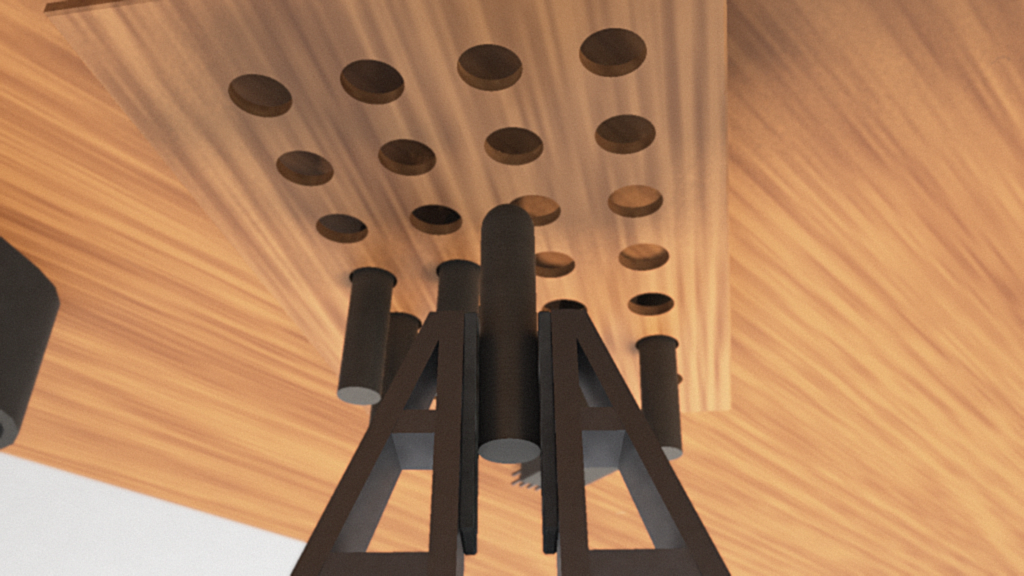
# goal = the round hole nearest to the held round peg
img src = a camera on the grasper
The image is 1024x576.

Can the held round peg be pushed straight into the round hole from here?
Not yet. Swing the held round peg's back end 2° to the left and 2° away from the viewer, pivoting on its tip. Then slide it straight in.
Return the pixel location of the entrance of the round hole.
(513, 146)
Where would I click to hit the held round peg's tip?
(507, 209)
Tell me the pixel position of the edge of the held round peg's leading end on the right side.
(519, 209)
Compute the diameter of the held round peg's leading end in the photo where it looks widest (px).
24 px
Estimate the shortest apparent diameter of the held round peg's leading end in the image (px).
15 px
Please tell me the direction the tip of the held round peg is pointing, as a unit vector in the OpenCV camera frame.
[-0.01, -0.83, 0.55]
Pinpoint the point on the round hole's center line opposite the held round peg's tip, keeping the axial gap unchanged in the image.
(511, 209)
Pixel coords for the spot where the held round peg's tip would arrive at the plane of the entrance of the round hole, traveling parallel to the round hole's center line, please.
(510, 147)
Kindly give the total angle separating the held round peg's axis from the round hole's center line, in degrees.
3°
